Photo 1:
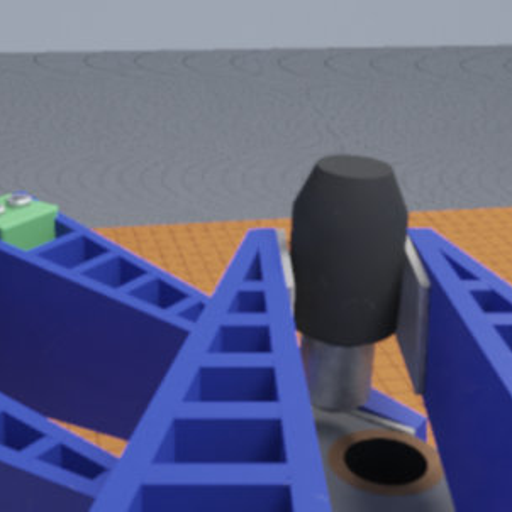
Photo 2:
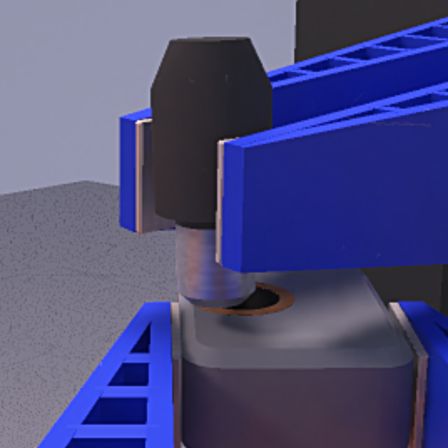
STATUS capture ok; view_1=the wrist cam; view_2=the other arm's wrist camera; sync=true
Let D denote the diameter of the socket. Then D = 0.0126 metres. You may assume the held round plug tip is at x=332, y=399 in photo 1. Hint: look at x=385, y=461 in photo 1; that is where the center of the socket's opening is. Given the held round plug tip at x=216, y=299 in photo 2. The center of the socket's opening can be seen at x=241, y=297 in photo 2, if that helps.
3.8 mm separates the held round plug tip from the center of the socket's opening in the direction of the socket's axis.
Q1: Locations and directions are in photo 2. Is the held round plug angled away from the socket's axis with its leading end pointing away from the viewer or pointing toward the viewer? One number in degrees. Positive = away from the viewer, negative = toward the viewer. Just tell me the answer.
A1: -2.1

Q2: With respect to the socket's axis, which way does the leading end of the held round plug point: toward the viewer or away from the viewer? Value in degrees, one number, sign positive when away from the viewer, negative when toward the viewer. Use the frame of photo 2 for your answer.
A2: -2.1

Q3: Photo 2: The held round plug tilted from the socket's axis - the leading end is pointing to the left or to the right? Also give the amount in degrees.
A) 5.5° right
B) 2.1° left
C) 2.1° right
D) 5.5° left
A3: C

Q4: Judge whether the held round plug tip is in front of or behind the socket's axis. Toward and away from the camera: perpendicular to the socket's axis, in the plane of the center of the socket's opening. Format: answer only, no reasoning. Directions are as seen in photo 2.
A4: In front

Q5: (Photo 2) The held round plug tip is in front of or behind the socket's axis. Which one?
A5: In front
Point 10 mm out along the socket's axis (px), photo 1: x=388, y=401
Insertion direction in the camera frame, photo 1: [-0.01, 0.97, 0.24]
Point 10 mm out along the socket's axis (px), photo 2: x=242, y=238
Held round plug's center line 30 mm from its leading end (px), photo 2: x=211, y=101
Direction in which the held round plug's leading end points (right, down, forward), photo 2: [0.03, 0.98, 0.19]
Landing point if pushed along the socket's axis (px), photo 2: x=216, y=323
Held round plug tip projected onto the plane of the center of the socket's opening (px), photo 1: x=331, y=420
